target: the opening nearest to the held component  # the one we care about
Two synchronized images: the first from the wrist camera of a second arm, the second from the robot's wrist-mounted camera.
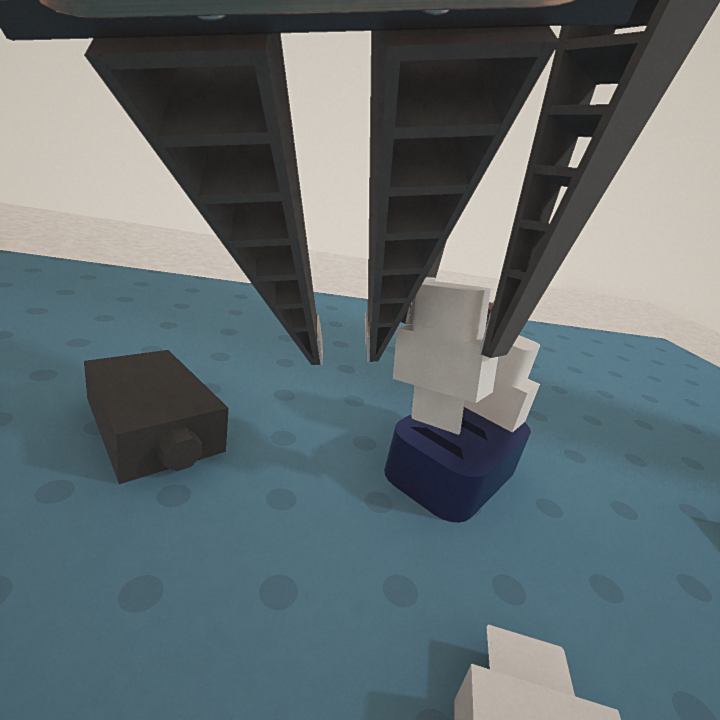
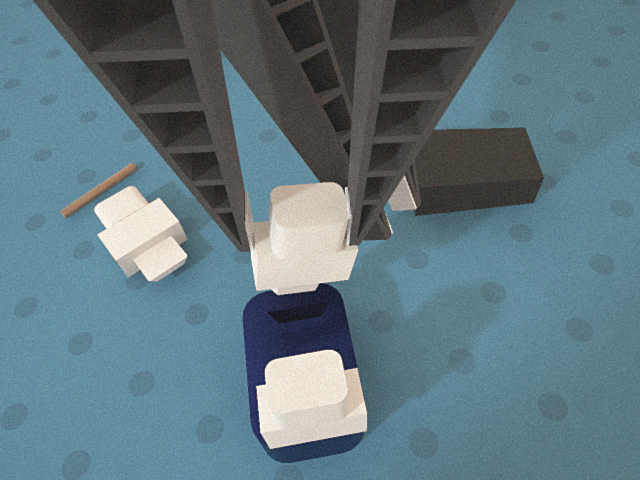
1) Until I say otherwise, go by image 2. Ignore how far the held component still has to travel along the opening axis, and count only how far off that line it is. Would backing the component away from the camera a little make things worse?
Yes

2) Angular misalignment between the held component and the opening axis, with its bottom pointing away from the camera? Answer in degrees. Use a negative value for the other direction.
3

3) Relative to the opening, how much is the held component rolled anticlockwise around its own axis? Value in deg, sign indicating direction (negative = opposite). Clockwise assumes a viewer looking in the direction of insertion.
3

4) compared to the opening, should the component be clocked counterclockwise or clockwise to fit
clockwise

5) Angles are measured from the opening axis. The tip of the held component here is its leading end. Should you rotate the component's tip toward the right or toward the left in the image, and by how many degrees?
Toward the right, 11°

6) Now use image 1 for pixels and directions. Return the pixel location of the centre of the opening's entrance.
(439, 440)

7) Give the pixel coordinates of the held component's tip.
(436, 425)

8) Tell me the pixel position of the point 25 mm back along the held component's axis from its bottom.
(444, 363)

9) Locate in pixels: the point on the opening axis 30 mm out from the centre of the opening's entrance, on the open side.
(459, 375)

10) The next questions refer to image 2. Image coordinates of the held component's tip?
(295, 289)

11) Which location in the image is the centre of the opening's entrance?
(299, 313)

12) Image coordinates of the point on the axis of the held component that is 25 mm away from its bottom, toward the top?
(301, 254)

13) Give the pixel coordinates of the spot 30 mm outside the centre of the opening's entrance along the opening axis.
(290, 274)

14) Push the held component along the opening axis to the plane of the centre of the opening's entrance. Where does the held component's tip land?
(298, 300)

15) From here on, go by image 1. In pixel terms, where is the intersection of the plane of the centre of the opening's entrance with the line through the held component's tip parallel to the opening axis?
(430, 444)
